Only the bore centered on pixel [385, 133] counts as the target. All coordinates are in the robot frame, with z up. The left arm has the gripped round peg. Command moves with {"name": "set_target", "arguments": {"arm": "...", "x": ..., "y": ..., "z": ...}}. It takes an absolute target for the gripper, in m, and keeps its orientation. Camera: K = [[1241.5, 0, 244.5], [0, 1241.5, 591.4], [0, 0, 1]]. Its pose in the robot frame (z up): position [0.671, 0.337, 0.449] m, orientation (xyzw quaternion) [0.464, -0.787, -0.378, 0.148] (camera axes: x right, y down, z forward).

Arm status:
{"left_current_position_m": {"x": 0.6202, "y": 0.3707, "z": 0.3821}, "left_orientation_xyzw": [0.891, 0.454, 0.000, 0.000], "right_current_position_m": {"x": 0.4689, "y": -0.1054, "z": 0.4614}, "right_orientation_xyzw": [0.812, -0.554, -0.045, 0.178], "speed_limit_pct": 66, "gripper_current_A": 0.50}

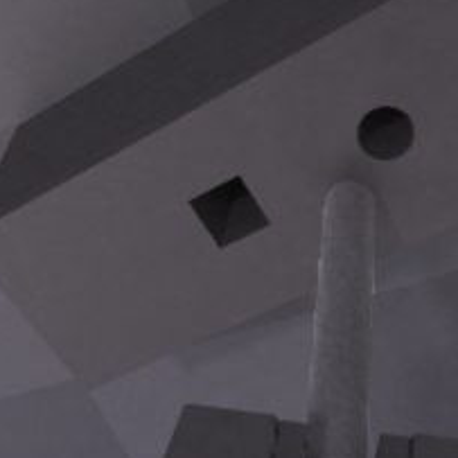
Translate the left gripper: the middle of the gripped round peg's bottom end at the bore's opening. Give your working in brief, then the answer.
Now at {"x": 0.6202, "y": 0.3707, "z": 0.3821}
Move by {"x": 0.0035, "y": -0.0053, "z": -0.0022}
x: 0.6202 + 0.0035 = 0.6237
y: 0.3707 - 0.0053 = 0.3654
z: 0.3821 - 0.0022 = 0.3799
So: {"name": "set_target", "arguments": {"arm": "left", "x": 0.6237, "y": 0.3654, "z": 0.3799}}
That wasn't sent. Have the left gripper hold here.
{"name": "set_target", "arguments": {"arm": "left", "x": 0.6202, "y": 0.3707, "z": 0.3821}}
